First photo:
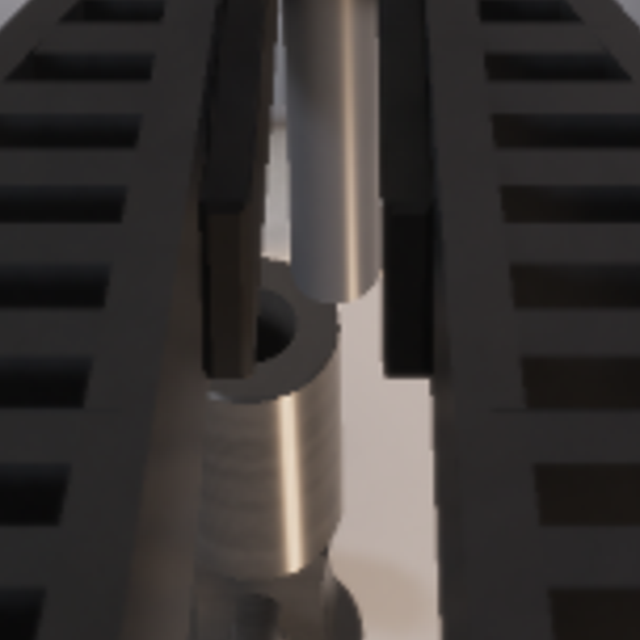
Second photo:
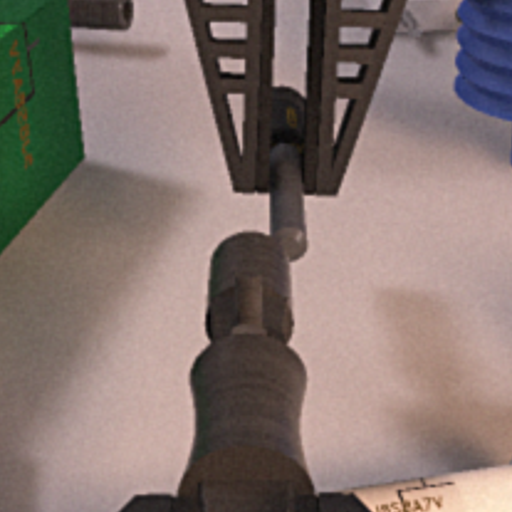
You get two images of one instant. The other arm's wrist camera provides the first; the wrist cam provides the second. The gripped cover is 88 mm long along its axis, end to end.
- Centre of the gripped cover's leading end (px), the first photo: (250, 324)
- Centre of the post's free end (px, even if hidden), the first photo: (336, 280)
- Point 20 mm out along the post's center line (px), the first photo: (339, 463)
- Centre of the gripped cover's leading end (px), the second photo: (250, 268)
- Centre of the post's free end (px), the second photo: (289, 247)
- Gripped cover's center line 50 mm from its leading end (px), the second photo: (247, 431)
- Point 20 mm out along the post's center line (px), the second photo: (291, 300)
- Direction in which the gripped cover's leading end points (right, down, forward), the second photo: [-0.01, -0.44, 0.90]
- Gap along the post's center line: 6.0 mm
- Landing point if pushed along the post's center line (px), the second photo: (250, 253)
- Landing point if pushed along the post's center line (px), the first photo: (247, 268)
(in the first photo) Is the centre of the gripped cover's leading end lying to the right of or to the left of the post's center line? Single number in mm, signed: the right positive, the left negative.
-6.3
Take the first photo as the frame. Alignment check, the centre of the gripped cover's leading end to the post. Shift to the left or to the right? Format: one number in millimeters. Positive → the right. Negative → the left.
6.3
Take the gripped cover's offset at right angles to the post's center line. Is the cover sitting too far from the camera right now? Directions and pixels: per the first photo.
Yes
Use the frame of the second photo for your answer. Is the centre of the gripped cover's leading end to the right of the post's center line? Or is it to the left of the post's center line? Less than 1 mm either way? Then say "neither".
Left
